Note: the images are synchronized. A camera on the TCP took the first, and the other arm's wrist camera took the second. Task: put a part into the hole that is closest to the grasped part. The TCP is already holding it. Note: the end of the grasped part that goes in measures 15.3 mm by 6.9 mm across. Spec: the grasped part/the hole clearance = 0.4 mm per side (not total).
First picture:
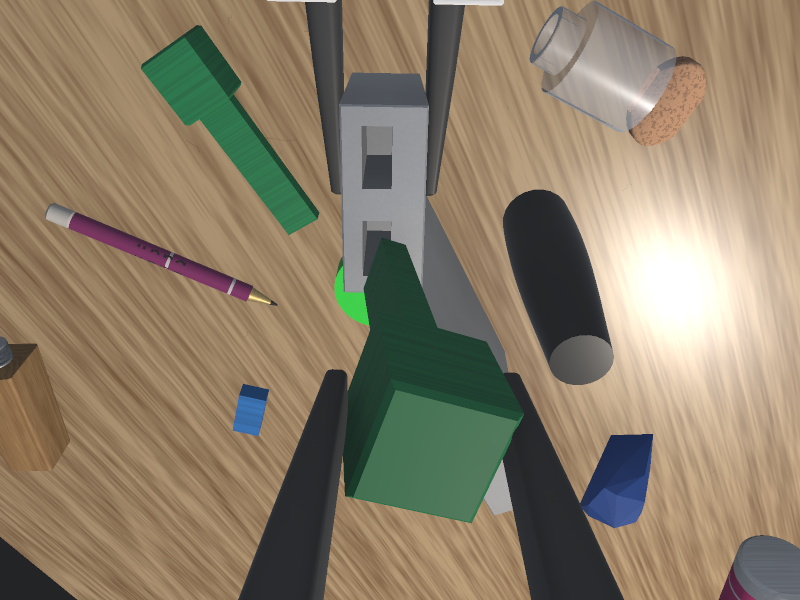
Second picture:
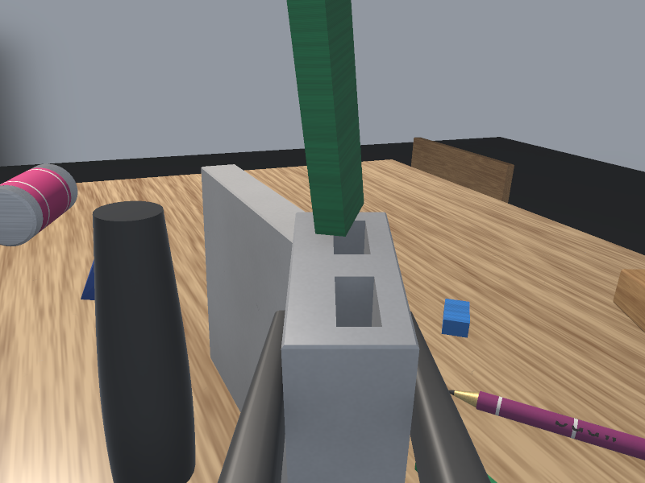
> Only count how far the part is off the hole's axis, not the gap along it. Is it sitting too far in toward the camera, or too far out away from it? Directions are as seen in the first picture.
Too far out away from it
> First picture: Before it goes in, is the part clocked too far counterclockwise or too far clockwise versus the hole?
clockwise
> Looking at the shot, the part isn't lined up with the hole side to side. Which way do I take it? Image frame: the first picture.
Left
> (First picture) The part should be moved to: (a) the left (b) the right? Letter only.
a
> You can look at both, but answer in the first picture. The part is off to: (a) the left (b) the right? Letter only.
b
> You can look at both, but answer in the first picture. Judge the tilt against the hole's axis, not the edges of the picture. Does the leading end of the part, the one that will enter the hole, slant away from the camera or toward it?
away
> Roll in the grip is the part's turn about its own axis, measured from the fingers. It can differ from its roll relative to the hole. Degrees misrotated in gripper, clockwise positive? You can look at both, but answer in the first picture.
+19°
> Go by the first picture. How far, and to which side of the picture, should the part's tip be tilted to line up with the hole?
5° to the right
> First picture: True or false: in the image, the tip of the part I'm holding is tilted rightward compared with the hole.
False
